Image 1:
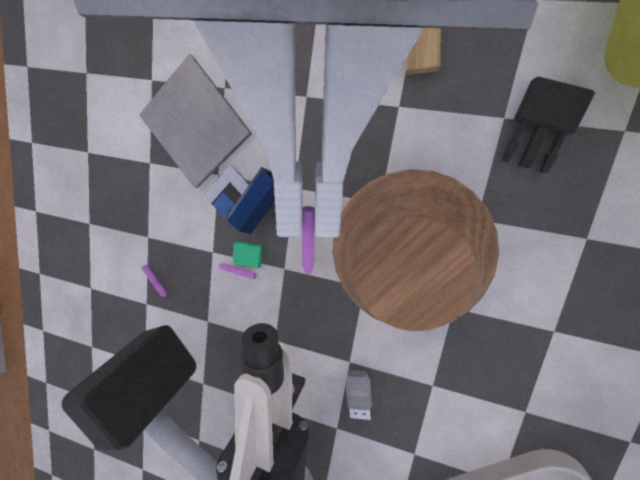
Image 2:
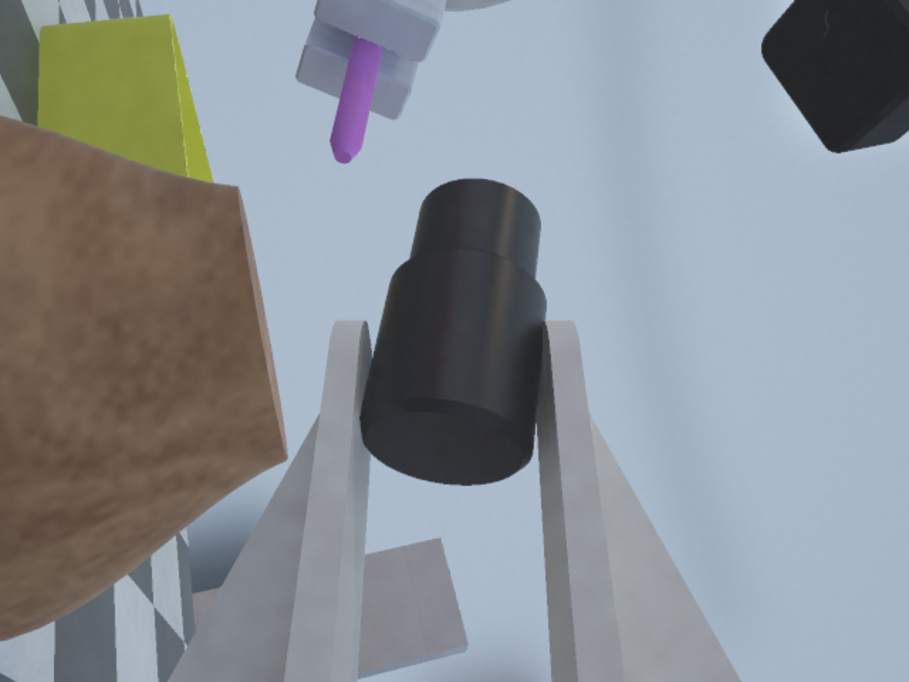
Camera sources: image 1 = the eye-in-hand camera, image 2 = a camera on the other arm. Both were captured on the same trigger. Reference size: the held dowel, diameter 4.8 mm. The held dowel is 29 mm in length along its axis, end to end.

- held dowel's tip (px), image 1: (308, 272)
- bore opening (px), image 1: (259, 336)
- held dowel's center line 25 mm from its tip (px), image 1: (308, 217)
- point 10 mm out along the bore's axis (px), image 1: (257, 319)
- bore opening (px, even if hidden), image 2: (480, 219)
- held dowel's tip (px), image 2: (342, 157)
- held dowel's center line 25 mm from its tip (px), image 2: (368, 45)
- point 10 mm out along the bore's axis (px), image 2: (489, 159)
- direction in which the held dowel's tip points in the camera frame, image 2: [-0.09, 0.84, -0.53]
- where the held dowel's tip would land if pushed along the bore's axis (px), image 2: (310, 263)
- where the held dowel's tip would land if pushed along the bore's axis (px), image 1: (307, 306)
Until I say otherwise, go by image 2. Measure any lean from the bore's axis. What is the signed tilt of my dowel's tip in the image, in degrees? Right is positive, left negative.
3°
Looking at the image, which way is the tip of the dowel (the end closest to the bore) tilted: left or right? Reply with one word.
right
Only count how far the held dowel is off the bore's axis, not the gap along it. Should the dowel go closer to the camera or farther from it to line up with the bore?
Closer
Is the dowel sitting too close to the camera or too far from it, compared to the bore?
Too far
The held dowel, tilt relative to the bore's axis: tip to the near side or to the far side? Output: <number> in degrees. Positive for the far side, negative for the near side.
1
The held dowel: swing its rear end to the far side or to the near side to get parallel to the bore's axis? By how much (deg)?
far side, 1°
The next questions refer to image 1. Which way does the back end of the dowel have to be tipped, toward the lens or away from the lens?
Toward the lens
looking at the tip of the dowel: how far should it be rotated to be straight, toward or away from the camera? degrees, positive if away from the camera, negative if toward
+3°
